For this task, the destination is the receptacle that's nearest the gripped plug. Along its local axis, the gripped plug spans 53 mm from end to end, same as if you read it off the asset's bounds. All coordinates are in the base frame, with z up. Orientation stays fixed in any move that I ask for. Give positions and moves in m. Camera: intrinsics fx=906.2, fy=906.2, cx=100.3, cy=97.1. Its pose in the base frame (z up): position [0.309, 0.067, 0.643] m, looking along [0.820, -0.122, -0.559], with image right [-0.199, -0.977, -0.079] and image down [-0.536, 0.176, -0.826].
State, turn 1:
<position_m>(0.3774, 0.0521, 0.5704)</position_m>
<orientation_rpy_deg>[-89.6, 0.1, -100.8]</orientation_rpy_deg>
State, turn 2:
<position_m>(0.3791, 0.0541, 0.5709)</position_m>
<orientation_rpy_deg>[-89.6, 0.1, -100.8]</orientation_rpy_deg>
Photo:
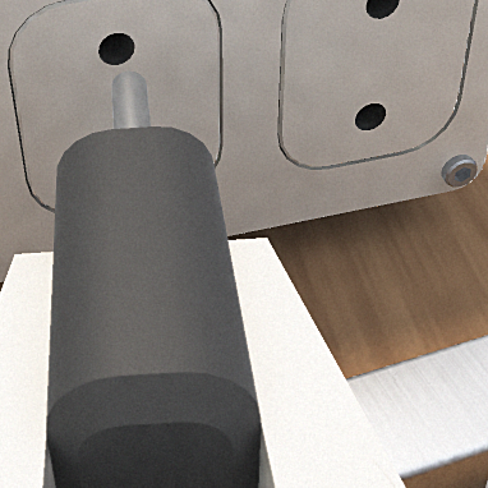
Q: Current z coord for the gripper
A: 0.5709 m

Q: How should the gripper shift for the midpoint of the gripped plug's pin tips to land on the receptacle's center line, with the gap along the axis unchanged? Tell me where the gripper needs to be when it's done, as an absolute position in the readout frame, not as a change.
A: (0.3791, 0.0541, 0.5720)

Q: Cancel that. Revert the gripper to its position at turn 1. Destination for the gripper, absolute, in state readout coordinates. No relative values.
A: (0.3774, 0.0521, 0.5704)

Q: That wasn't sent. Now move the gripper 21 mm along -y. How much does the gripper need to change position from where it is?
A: (0.0000, -0.0210, 0.0000)
